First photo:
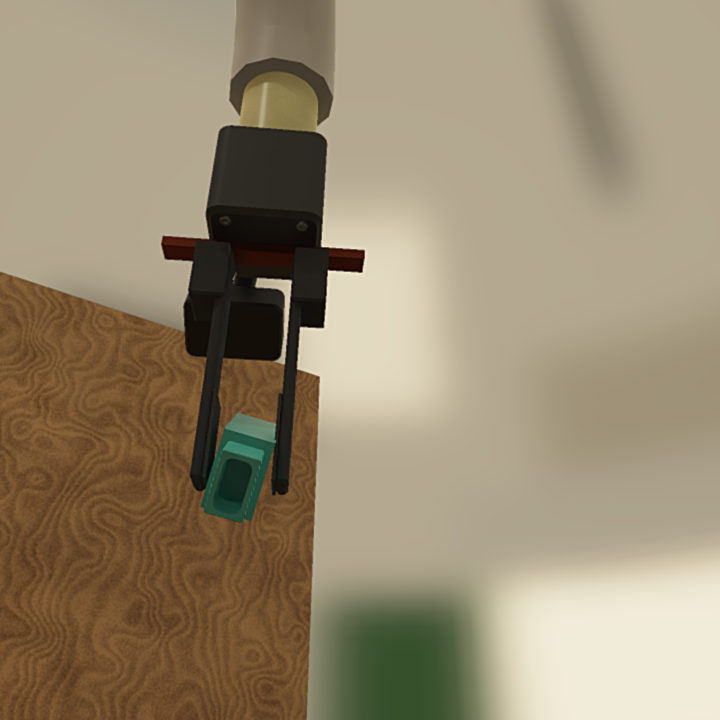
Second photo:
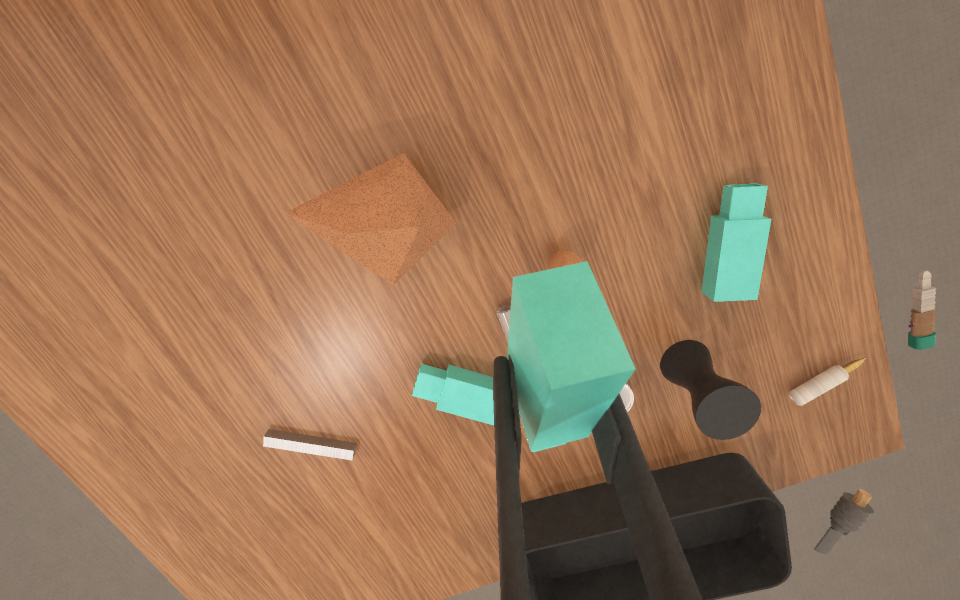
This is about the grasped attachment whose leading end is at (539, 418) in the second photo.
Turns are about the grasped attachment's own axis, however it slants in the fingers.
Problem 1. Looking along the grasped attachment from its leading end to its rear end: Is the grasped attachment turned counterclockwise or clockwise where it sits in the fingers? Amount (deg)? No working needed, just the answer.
Clockwise, 13.7°
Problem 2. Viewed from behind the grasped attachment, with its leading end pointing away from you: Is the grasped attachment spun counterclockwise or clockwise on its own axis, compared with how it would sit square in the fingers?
Counterclockwise
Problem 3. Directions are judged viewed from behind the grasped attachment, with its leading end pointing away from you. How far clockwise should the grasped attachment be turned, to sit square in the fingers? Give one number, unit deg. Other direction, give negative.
+13.7
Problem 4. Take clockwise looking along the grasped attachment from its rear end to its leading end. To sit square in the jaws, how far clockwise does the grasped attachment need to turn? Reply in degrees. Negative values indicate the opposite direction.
+13.7
